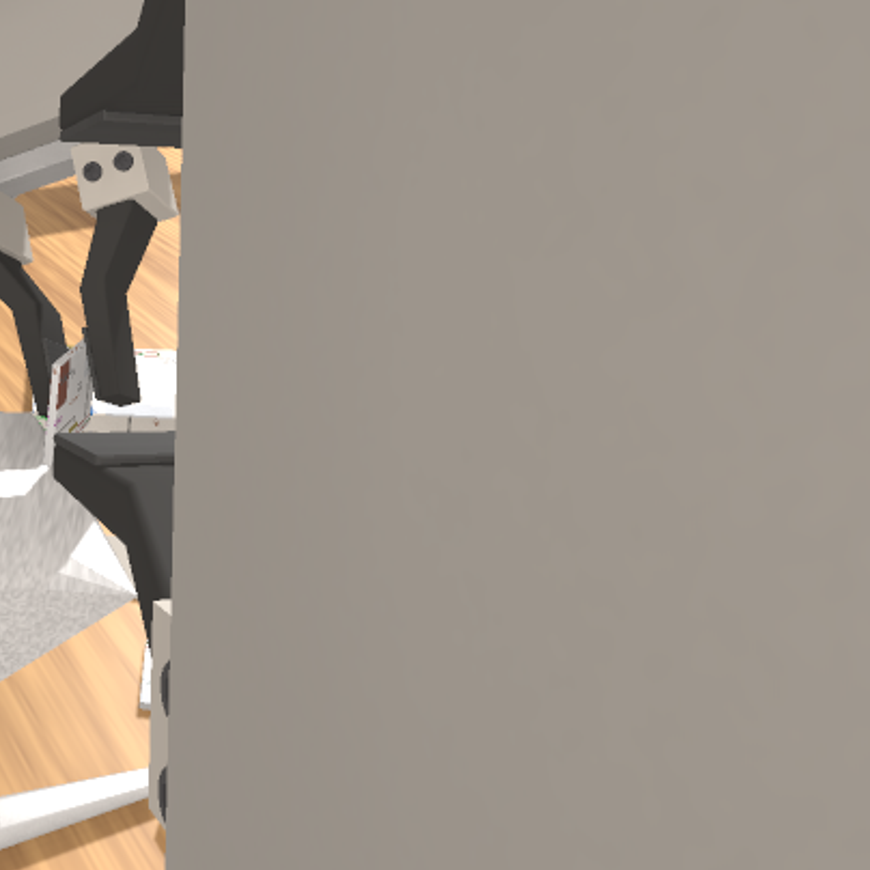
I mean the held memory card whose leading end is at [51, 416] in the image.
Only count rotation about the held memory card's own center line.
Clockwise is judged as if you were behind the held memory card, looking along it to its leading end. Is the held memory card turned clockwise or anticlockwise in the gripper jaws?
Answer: anticlockwise
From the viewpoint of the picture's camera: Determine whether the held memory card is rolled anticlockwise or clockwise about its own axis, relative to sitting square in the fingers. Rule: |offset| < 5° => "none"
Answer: clockwise
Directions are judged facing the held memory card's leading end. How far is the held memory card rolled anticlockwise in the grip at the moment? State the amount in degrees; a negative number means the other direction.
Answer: -25.7
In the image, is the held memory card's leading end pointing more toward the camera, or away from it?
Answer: toward
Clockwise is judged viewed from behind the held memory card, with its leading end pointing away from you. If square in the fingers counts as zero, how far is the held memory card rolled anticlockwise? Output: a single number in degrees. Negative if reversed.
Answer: 25.7
